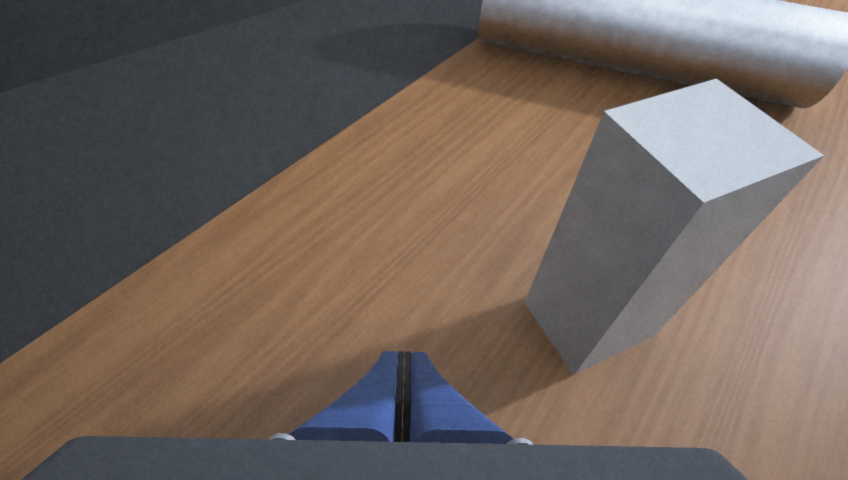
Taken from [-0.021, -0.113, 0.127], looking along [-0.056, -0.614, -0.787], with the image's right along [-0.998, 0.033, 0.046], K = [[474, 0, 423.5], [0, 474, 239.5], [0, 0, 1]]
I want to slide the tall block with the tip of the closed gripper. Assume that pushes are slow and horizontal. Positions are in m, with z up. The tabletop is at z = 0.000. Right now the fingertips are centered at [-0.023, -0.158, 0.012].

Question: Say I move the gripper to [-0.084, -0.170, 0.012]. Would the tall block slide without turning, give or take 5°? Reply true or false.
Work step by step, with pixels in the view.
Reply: The push goes from [403, 384] to [629, 335].
In the view, it goes mostly right.
The center of mass is at [634, 248]. Projected to the push's height, it's at [601, 298].
The push's line passes below the center of mass.
Pushing right, below the center of mass, turns it counterclockwise.
Answer: false

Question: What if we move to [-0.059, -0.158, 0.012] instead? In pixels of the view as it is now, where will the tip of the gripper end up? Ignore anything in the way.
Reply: [546, 382]
